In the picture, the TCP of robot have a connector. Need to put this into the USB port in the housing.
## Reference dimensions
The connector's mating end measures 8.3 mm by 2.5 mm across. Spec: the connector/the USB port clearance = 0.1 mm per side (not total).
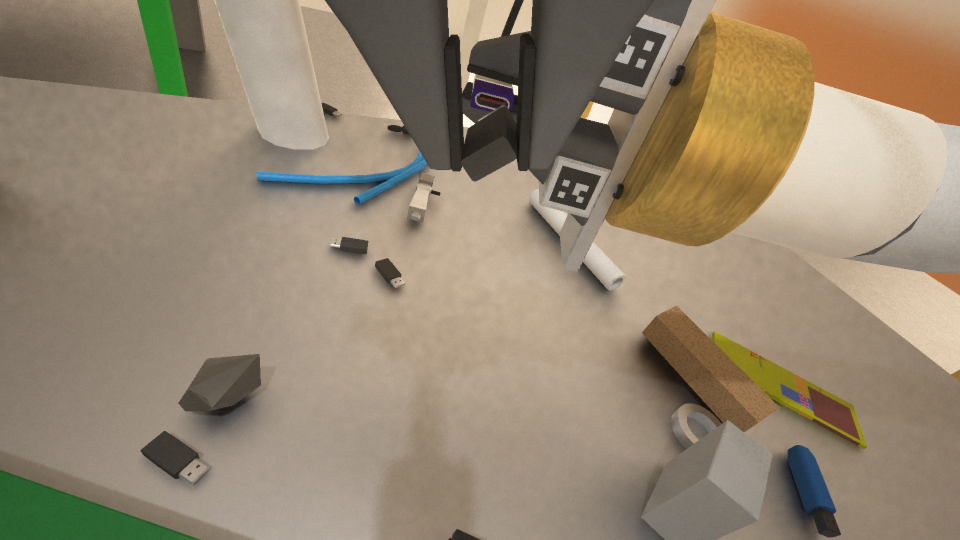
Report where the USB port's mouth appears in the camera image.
(492, 102)
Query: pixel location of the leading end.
(492, 116)
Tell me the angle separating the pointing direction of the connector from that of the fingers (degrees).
89
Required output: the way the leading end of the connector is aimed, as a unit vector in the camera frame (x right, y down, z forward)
[0.06, -0.63, 0.77]
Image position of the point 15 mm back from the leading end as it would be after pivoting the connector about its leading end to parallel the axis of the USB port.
(493, 140)
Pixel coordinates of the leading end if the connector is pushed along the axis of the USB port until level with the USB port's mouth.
(492, 101)
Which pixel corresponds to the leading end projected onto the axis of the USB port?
(492, 117)
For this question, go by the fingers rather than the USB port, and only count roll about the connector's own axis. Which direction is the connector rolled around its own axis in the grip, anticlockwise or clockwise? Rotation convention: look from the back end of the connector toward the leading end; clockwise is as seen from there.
anticlockwise
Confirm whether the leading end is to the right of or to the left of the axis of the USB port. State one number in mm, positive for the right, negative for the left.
+0.1
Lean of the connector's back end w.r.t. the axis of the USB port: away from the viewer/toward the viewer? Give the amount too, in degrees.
1° toward
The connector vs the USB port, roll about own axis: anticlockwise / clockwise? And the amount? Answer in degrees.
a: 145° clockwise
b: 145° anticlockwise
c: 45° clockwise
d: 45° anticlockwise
d
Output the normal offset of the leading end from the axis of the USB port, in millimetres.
0.1
